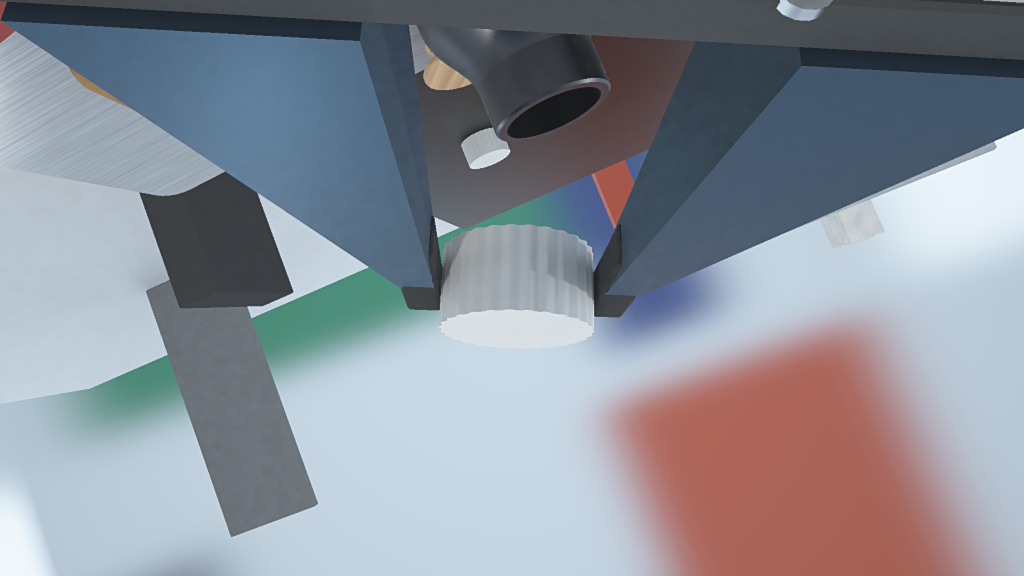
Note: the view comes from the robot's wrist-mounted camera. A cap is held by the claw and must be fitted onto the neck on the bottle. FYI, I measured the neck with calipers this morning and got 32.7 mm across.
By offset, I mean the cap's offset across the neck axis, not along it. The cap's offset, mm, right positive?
-22 mm

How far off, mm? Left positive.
22 mm

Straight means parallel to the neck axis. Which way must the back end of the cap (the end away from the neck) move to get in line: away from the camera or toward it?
Away from the camera

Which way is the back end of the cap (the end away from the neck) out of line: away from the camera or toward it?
Toward it

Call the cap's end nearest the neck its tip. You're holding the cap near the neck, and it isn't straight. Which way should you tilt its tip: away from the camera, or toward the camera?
toward

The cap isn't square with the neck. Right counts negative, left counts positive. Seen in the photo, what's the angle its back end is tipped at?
20.3°

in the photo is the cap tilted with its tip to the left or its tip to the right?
right

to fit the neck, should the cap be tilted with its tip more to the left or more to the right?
left

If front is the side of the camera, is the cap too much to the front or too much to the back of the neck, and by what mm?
Too much to the front, 9 mm.

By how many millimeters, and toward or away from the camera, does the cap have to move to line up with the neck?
9 mm away from the camera.

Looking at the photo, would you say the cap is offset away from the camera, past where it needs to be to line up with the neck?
No
